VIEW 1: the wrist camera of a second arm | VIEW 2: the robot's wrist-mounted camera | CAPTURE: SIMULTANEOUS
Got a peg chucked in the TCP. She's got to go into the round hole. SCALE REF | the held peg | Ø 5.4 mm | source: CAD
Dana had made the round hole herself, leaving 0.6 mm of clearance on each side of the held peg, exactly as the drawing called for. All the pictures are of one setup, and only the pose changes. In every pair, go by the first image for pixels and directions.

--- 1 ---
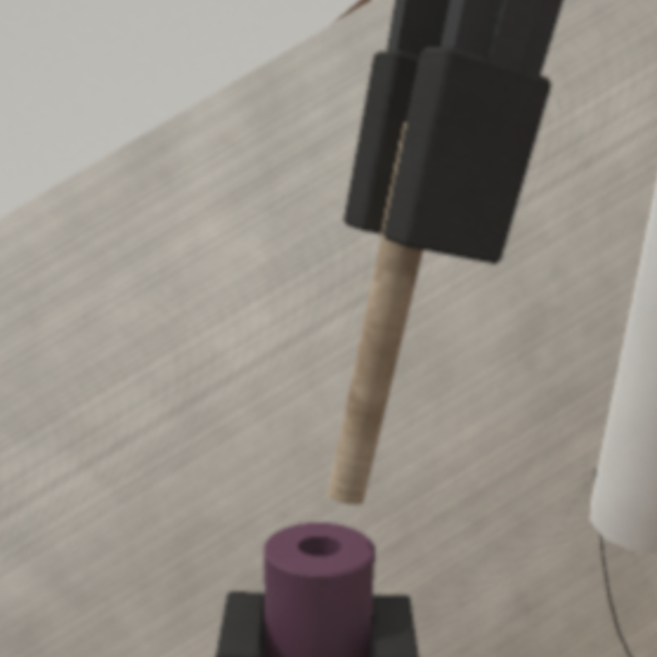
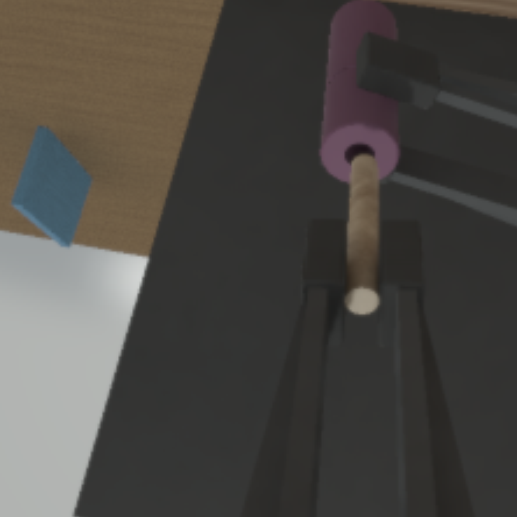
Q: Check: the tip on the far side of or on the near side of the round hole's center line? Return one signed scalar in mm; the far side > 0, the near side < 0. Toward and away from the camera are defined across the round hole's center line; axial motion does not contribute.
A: 0
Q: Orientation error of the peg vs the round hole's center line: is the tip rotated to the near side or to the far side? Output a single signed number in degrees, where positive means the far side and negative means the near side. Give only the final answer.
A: -4
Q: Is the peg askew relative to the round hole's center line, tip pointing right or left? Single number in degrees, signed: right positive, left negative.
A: -10
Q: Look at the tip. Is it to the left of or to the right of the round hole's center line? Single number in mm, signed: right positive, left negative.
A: 4
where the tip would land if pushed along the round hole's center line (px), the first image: (343,545)

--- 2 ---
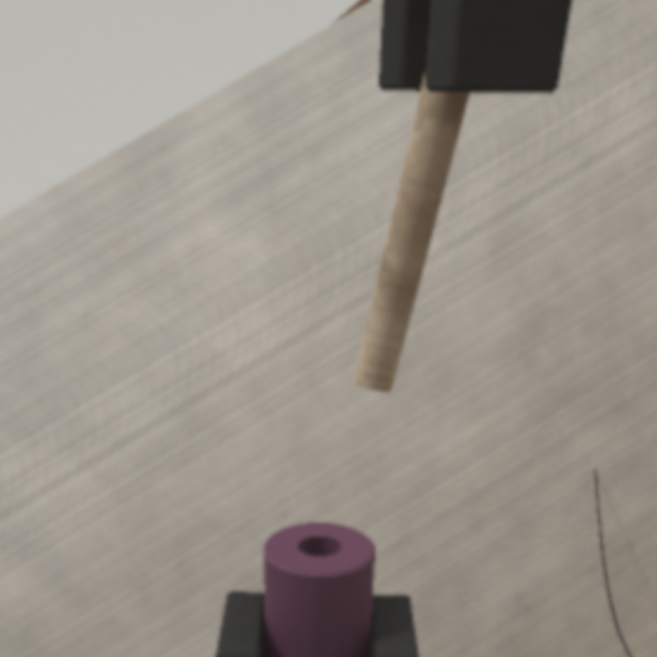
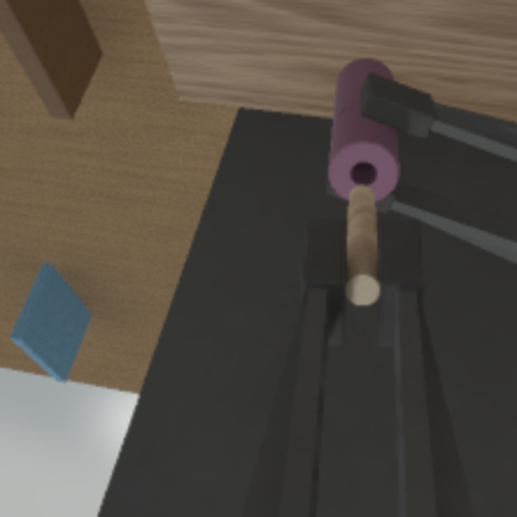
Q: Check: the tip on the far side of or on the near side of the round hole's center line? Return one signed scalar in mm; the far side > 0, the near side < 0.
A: 3
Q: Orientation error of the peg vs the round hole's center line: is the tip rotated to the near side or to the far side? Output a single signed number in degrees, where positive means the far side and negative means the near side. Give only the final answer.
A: -4
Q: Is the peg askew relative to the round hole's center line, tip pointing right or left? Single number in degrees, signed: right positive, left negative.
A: -11
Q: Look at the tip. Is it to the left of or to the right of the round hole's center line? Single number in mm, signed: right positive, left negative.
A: 7
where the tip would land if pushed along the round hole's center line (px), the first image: (363,538)

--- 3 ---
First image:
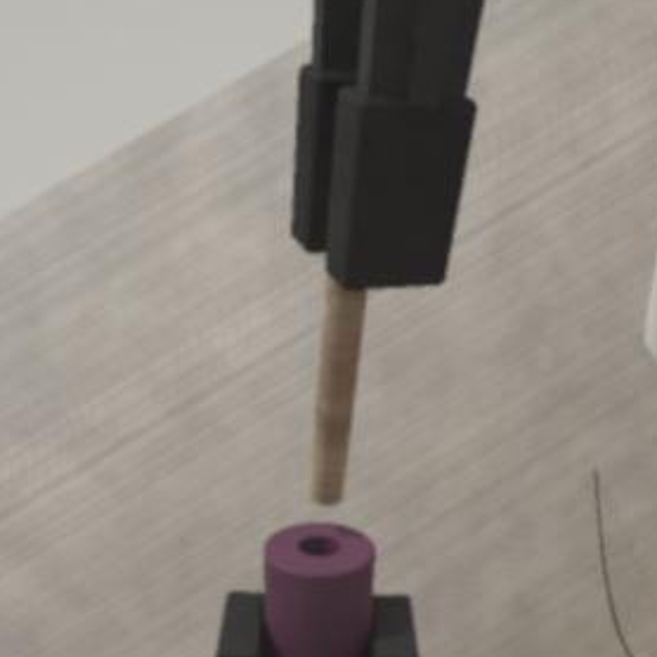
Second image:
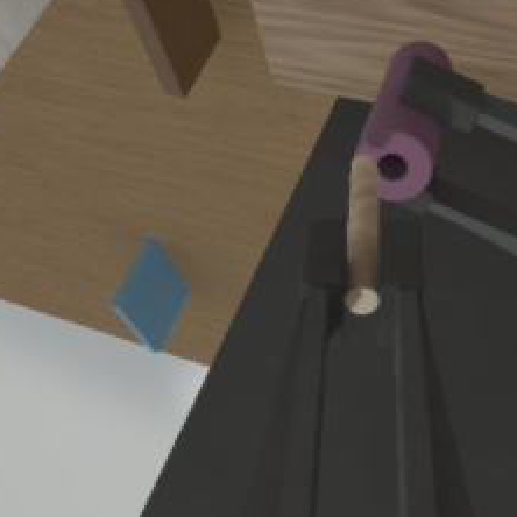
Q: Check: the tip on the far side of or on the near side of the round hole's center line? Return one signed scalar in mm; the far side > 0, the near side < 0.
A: 6
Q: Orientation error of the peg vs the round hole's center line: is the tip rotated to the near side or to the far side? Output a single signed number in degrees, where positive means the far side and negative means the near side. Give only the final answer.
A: 9
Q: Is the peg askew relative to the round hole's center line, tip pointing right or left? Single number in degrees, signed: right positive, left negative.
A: -4
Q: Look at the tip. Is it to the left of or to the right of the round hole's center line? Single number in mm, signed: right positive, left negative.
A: 1
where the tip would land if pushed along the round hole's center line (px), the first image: (324,528)

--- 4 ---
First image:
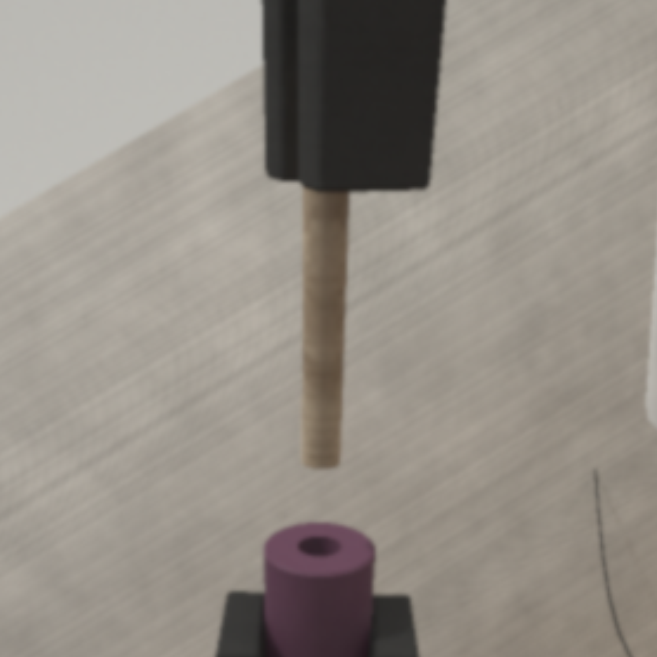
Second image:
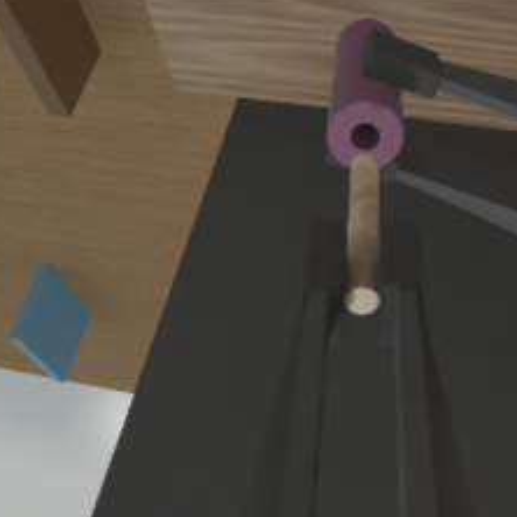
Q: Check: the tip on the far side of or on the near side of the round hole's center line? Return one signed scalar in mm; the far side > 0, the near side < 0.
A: 0
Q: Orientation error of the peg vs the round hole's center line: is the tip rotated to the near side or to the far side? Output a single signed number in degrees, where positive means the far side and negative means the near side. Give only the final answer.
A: 0
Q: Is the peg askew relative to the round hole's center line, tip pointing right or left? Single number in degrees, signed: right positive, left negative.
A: 0
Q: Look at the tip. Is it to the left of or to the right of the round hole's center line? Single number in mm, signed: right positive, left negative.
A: 0
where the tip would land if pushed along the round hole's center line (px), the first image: (319,546)

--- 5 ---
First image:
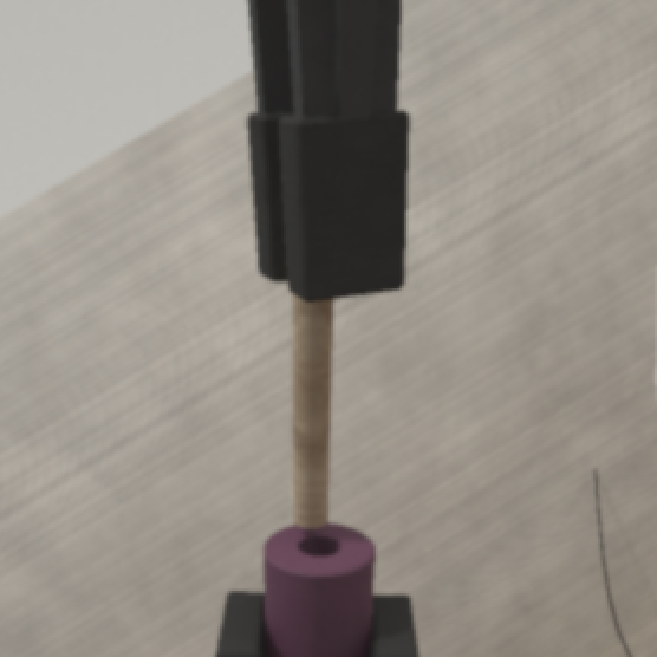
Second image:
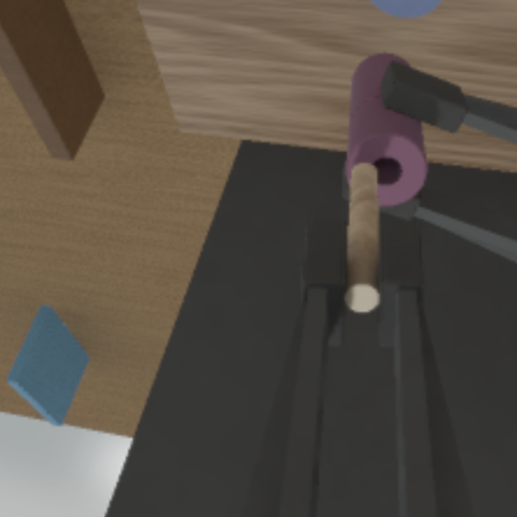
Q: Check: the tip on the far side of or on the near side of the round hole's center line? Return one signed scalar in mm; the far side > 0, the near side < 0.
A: 4
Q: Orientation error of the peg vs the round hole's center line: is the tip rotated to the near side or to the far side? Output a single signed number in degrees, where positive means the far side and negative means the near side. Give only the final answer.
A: 0
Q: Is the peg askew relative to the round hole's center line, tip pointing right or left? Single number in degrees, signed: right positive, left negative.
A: 0
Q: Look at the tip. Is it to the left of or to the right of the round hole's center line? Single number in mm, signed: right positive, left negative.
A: -1
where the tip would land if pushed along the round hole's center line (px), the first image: (310,532)
